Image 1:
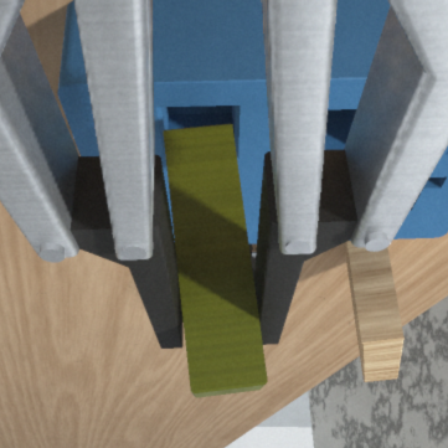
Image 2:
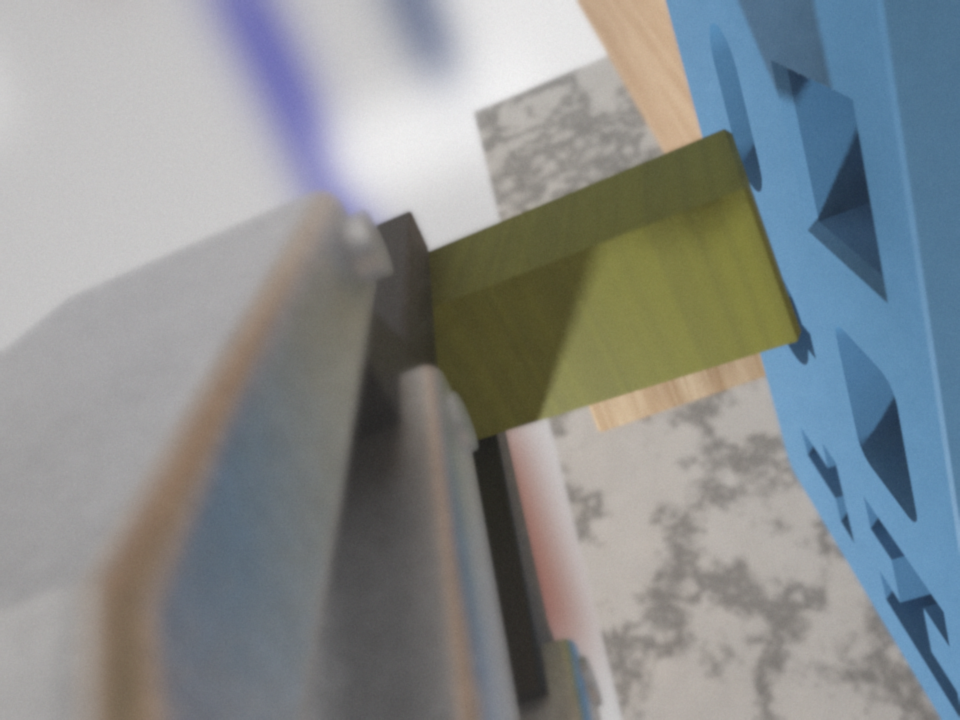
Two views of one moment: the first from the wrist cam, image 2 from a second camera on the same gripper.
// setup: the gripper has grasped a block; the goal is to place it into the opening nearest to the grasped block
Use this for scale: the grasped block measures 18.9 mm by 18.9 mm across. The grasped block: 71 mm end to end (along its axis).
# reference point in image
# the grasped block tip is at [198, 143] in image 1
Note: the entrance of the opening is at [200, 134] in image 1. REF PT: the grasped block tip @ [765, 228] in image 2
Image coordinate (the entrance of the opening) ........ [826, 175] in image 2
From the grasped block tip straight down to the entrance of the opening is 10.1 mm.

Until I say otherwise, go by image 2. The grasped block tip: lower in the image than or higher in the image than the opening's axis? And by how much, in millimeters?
lower, 3.3 mm
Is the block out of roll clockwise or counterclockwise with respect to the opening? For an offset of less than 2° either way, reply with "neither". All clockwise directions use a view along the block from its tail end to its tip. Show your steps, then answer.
Across its tip, its midline runs from [741, 158] to [787, 292]
Matched to the opening, that would run from [741, 158] to [787, 292]
So it's rolled about 0°
So: neither
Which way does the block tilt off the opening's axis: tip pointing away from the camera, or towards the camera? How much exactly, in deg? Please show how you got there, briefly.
If it were straight, the block would be seen about 78° from end-on
It's seen about 90° from end-on
Its tail end leans 90 - 78 = 12° away from the camera, so its tip points towards the camera
So: towards, 12°
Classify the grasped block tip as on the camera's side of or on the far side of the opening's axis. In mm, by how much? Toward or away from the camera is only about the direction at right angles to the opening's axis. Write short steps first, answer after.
Image 2: tip at [765, 228], opening at [826, 175]
Image 1: tip at [198, 143], opening at [200, 134]
Let g be the gap along the axis, d the offset away from image 2's camera, and s the offset downward in image 2
s ≈ 3.3 mm
In image 2 it looks 7.6 mm out along the axis: 0.96 g + 0.28 d = 7.6
In image 1 it looks -0.4 mm across the axis (right is positive): 0.44 d + 0.9 s = -0.4
Solving: g = 10.2 mm, d = -7.7 mm
So: camera's side, 7.7 mm
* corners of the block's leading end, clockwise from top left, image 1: [165, 129], [229, 123], [228, 154], [170, 160]
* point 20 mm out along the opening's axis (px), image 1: [201, 188]
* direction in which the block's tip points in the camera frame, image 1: [-0.13, -0.97, 0.22]
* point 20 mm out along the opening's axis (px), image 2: [664, 236]
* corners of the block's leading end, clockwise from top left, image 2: [732, 133], [776, 259], [801, 331], [751, 189]
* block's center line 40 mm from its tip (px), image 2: [455, 340]
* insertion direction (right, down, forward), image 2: [0.93, -0.34, -0.16]
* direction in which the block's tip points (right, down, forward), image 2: [0.88, -0.31, -0.36]
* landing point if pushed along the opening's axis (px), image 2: [855, 195]
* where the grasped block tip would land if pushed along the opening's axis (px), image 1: [198, 115]
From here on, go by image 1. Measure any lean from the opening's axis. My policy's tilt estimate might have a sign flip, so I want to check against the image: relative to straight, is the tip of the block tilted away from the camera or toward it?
The tip is tilted toward the camera.
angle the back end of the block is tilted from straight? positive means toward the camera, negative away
-11°
